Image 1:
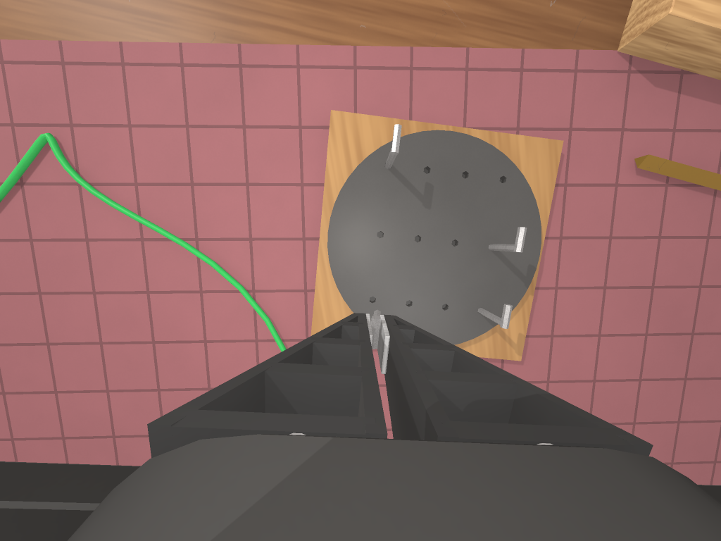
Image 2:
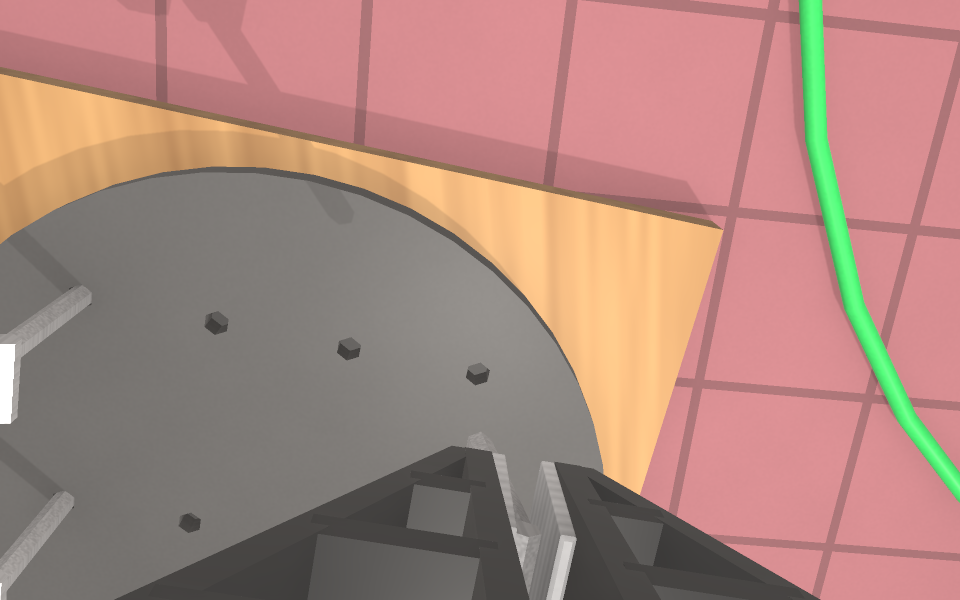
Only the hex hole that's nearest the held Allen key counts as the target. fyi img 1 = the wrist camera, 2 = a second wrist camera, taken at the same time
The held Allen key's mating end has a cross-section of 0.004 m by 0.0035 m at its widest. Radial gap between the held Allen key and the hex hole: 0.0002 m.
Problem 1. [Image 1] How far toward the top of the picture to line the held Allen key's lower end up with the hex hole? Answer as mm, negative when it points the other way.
0.4
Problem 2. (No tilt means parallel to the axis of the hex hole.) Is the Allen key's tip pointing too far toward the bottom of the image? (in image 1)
No
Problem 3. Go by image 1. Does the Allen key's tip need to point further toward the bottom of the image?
Yes
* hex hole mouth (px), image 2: (477, 374)
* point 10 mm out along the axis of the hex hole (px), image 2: (479, 396)
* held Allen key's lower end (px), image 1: (377, 313)
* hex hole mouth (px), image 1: (372, 299)
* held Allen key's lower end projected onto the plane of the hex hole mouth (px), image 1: (373, 300)
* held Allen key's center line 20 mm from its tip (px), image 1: (375, 330)
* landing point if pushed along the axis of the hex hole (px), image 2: (474, 371)
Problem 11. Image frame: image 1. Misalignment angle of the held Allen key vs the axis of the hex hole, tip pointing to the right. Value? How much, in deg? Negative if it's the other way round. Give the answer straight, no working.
7
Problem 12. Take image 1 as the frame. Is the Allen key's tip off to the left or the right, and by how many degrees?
The right, 7°
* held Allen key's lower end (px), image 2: (478, 443)
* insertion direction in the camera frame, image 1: [-0.03, -0.12, 0.99]
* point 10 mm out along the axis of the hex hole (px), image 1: (373, 303)
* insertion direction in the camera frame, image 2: [-0.02, -0.32, 0.95]
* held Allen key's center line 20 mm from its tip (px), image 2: (503, 502)
